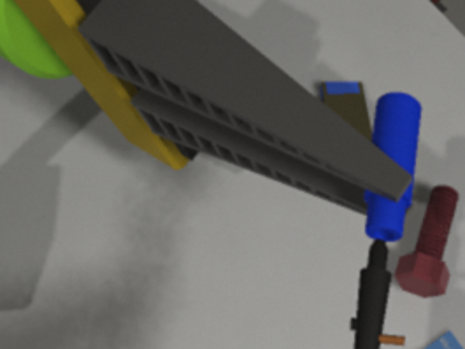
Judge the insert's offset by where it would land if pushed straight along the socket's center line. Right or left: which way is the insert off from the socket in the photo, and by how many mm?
Left, 1 mm

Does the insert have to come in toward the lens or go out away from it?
out

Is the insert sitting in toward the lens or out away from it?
in

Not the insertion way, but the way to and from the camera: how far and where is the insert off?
5 mm too close to the camera
